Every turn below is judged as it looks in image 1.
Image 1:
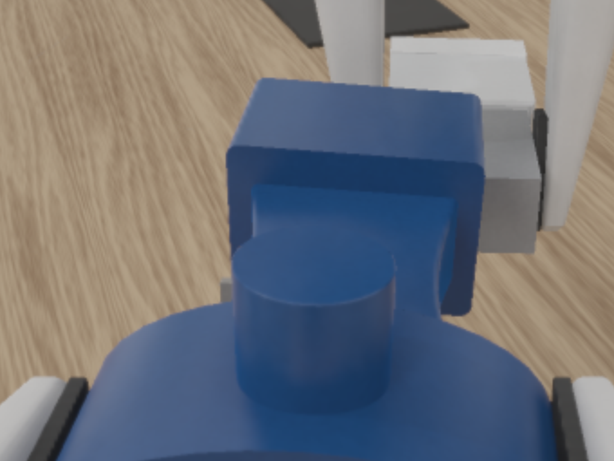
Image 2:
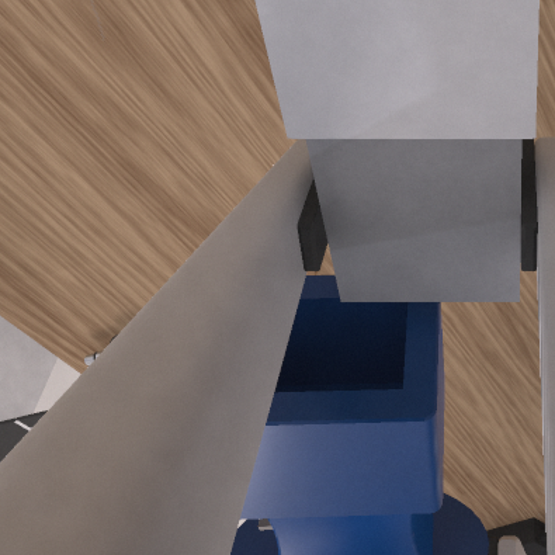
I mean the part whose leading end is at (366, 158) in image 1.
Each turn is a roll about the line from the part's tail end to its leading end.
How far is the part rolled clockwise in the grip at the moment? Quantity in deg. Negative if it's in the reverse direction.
4

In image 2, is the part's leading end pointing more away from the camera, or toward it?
Toward
